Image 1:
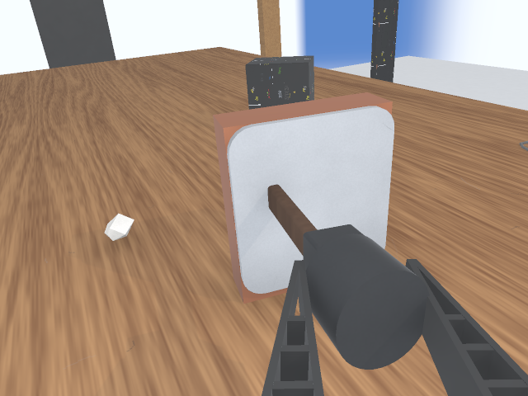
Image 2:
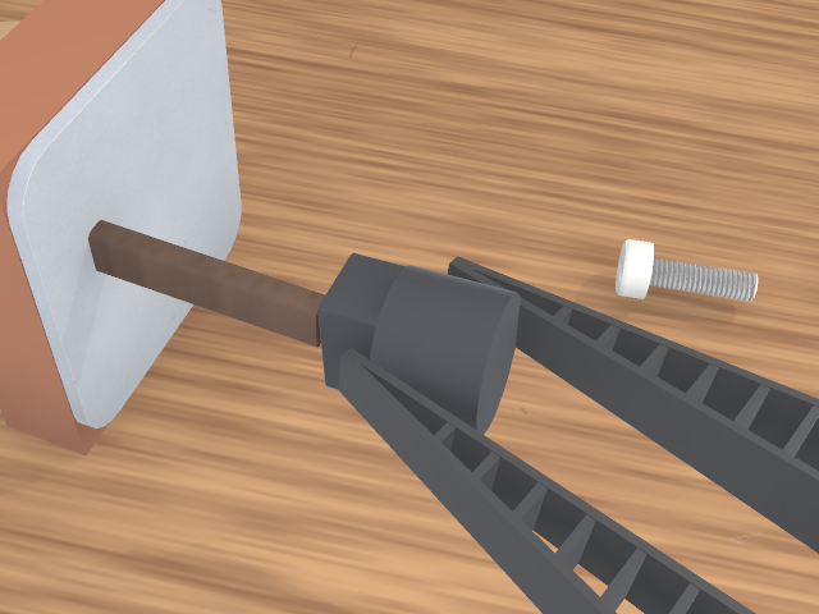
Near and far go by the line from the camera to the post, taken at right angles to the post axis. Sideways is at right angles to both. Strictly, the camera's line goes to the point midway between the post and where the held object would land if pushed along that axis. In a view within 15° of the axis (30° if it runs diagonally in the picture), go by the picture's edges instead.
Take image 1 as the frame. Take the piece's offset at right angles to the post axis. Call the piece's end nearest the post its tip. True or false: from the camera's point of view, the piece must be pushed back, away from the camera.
True

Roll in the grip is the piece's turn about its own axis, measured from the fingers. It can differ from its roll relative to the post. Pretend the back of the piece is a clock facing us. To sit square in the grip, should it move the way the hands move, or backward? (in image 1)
It should move the way the hands move, 2°.

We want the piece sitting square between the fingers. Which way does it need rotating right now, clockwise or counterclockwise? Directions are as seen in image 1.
It needs rotating clockwise, by 2°.

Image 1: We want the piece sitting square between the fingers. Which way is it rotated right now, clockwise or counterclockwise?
Right now it's rotated counterclockwise, by 2°.

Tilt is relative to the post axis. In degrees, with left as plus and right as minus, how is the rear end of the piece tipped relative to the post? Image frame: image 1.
-3°

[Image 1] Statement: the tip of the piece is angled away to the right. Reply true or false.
false

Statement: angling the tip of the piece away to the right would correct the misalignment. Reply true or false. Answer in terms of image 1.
true

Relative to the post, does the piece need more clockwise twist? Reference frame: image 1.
No.

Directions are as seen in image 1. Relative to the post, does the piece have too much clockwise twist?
Yes.

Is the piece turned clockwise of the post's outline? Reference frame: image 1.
Yes.

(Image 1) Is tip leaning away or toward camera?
away

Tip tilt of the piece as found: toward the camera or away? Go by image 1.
As found, the tip is tilted 4° away from the camera.
